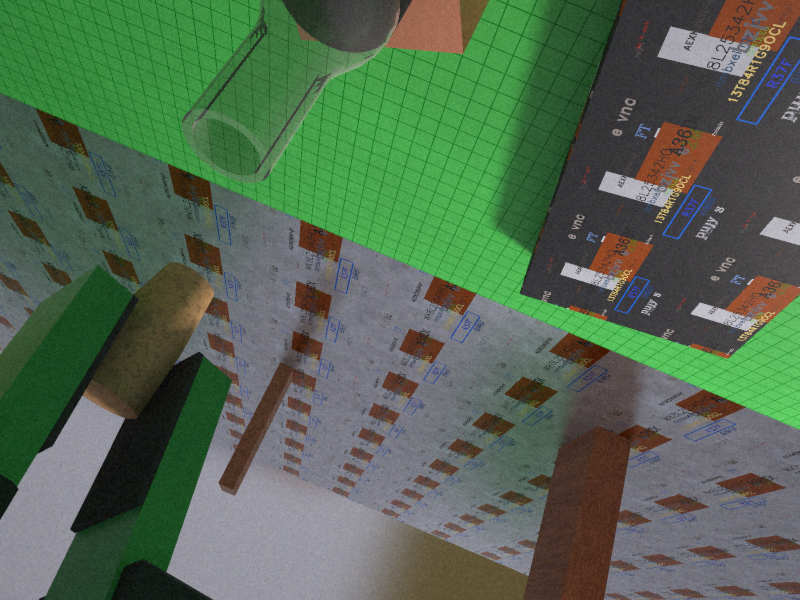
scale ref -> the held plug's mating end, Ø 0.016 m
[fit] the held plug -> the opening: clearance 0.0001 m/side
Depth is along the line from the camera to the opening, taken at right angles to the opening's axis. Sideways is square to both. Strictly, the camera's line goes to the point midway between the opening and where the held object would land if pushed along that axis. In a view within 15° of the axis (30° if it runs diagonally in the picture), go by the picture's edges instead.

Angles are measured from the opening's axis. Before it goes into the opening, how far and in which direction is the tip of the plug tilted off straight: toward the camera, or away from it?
2° away from the camera
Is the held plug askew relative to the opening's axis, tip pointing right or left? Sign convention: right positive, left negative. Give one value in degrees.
5
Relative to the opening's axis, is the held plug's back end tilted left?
Yes
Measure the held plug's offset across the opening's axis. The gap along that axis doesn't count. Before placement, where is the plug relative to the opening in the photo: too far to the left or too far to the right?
It's too far to the right.
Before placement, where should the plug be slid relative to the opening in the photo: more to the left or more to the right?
It should be slid more to the left.
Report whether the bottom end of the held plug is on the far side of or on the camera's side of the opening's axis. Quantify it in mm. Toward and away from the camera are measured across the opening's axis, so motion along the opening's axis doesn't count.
Far side, 16 mm
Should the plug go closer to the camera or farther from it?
Closer
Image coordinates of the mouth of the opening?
x=226, y=148
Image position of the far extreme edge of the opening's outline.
x=216, y=165
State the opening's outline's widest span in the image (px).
79 px
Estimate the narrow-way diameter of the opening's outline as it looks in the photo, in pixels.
41 px
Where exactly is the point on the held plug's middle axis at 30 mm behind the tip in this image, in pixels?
x=102, y=391
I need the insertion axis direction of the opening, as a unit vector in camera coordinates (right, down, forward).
[0.34, -0.80, 0.49]
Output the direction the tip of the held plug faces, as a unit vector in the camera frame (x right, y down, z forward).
[0.39, -0.74, 0.54]
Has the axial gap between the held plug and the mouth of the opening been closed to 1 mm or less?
No
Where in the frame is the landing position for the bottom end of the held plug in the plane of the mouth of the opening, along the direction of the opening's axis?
x=241, y=202
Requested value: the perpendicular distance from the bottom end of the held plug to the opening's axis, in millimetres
19 mm
